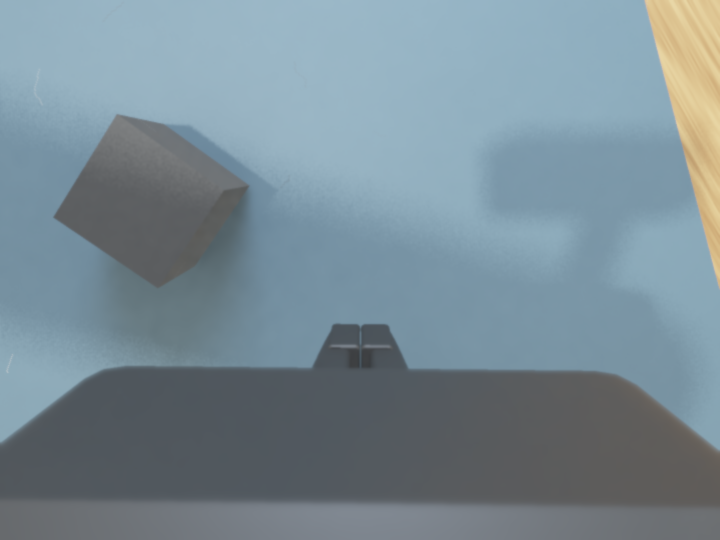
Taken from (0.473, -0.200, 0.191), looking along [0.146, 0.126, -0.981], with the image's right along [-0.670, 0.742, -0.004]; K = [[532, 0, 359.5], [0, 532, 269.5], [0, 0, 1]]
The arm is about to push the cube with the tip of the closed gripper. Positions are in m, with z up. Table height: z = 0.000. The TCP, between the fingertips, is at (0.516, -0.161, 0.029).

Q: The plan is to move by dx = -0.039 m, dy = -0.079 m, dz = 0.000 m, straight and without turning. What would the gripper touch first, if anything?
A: Nothing

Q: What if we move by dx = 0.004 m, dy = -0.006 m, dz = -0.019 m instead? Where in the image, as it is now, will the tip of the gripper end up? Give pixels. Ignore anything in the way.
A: (340, 327)

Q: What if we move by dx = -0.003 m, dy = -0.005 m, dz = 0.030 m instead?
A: (352, 367)

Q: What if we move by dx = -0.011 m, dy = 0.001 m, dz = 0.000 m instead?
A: (385, 326)

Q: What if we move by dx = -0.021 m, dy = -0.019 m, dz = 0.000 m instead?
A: (359, 262)

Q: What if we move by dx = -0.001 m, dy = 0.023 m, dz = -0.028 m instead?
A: (406, 360)

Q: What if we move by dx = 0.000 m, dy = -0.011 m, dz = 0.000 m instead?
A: (333, 326)
